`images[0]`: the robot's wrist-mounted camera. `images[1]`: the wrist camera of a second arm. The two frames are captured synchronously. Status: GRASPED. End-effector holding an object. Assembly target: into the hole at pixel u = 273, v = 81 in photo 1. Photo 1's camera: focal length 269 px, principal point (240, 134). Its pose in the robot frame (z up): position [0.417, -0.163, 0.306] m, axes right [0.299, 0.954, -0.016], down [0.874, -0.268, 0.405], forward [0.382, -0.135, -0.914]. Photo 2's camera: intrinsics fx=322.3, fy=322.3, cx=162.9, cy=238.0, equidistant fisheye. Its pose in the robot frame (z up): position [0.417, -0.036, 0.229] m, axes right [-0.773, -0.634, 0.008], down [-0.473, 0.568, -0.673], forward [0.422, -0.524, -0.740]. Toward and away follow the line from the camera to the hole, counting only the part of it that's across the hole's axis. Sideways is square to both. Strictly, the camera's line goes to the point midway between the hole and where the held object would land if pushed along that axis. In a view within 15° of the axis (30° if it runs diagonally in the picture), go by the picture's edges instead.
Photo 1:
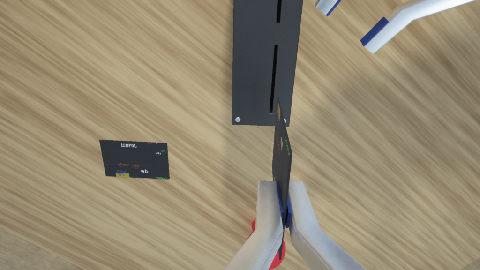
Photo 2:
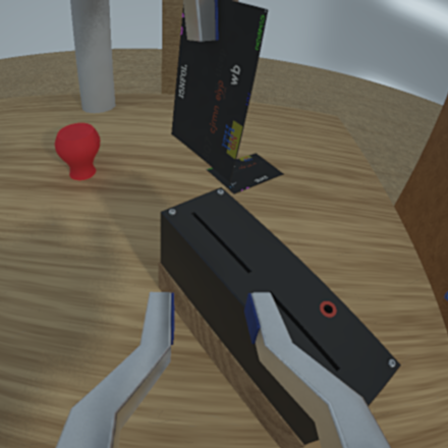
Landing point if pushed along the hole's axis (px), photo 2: (193, 211)
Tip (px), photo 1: (275, 133)
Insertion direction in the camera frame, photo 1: [0.02, -0.41, 0.91]
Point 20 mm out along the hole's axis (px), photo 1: (276, 86)

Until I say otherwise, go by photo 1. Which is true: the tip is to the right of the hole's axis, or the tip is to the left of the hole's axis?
Left

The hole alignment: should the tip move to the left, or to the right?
Right

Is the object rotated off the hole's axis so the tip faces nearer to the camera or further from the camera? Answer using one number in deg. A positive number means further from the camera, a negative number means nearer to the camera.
2.4

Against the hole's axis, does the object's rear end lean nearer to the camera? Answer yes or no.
Yes
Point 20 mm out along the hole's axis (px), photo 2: (224, 215)
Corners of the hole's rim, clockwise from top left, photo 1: (274, 44), (278, 45), (272, 113), (269, 113)
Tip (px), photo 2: (198, 155)
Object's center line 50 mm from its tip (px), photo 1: (279, 168)

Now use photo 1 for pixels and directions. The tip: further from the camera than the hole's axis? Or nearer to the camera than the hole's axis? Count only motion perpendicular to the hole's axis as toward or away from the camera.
Further

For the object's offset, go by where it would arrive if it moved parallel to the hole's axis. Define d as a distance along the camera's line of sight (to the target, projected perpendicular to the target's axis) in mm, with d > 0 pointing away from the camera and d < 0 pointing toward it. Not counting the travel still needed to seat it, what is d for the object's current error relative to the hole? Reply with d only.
26

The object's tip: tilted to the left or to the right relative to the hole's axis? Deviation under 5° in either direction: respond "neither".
neither

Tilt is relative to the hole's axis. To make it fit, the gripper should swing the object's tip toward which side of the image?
Left
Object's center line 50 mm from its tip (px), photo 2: (211, 70)
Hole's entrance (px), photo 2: (219, 240)
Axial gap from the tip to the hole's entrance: 42 mm

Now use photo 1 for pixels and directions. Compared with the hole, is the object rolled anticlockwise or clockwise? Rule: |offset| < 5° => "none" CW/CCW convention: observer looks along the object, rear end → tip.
none
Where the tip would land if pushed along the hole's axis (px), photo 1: (269, 113)
